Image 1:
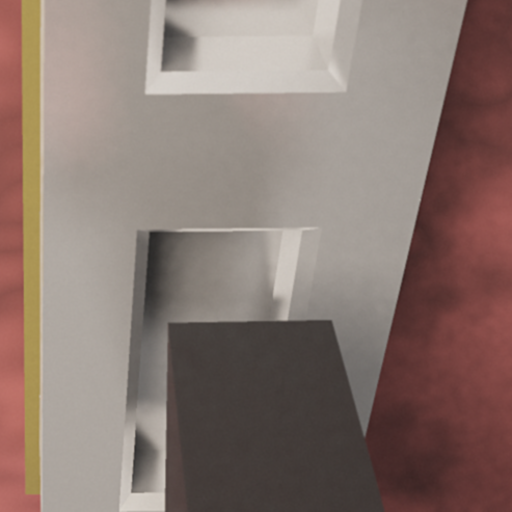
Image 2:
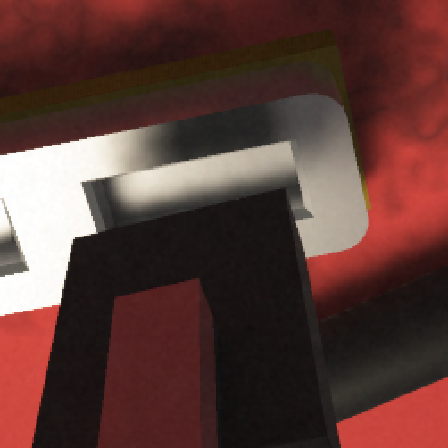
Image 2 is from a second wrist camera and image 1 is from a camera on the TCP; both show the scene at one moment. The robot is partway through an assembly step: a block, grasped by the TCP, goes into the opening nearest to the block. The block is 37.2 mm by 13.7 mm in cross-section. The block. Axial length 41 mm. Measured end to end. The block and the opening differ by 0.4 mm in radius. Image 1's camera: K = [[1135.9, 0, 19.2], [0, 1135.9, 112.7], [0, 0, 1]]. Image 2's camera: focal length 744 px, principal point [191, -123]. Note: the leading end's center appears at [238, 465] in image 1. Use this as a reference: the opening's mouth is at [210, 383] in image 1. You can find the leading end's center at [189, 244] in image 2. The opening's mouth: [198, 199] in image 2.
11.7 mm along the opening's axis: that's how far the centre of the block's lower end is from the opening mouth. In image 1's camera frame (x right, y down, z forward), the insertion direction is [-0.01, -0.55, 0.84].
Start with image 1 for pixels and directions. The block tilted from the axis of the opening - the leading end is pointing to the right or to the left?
right
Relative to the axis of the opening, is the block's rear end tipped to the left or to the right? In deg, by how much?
left, 2.4°
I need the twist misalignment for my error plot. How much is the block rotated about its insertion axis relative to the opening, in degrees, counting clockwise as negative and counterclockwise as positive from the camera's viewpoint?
2.9°
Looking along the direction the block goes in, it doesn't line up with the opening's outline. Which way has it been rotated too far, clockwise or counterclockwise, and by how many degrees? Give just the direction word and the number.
counterclockwise 2.9
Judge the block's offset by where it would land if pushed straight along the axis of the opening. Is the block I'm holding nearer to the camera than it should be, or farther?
It's nearer than it should be.
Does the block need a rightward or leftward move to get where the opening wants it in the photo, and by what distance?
Leftward, 1.1 mm
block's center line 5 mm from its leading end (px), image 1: [245, 510]
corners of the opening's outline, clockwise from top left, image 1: [150, 240], [305, 239], [261, 501], [131, 503]
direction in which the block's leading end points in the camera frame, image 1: [0.04, -0.55, 0.83]
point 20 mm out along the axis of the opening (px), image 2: [197, 284]
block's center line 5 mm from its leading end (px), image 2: [189, 267]
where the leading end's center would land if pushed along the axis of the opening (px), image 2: [189, 197]
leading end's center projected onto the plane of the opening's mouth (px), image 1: [219, 373]
